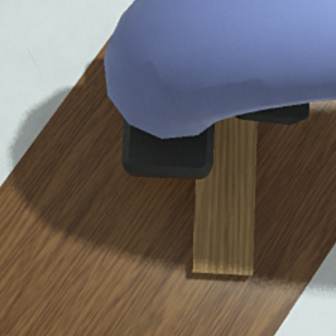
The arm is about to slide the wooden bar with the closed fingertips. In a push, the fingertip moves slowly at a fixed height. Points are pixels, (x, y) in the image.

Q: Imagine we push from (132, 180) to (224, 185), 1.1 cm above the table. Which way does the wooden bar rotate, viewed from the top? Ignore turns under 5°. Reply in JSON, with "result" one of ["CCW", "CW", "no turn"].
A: {"result": "no turn"}
